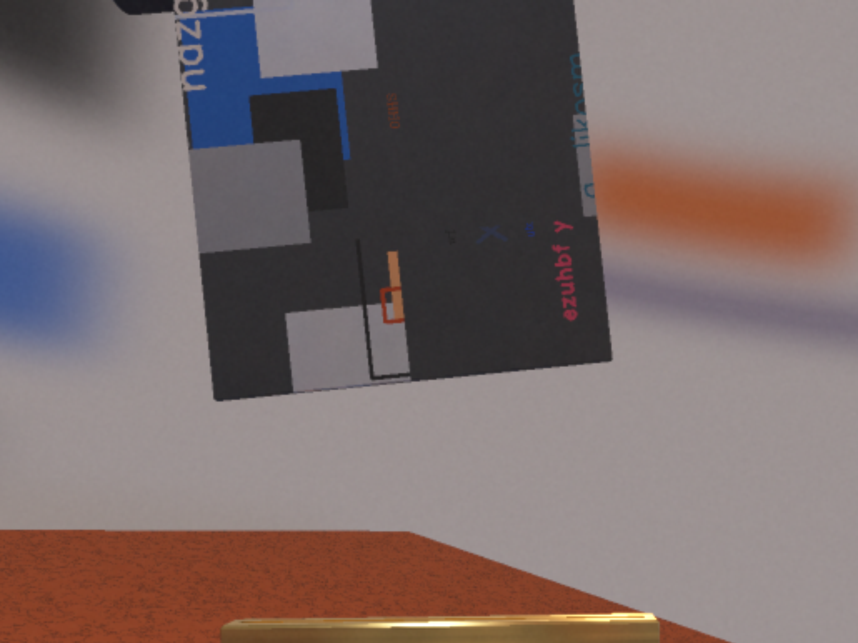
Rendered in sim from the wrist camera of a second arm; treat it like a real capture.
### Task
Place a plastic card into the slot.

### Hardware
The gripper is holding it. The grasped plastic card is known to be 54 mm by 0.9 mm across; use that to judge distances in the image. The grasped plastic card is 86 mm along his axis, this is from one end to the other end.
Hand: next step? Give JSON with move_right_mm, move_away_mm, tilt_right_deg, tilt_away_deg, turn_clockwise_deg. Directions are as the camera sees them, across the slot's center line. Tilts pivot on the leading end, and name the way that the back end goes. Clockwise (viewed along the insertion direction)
{"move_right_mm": 3.4, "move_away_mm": -2.1, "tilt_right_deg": 5, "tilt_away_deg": -3, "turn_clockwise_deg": 0}
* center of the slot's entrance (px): (444, 619)

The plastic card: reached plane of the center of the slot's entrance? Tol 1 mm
no
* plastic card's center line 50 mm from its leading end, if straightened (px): (410, 5)
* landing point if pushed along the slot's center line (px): (418, 617)
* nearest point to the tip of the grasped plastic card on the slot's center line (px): (441, 379)
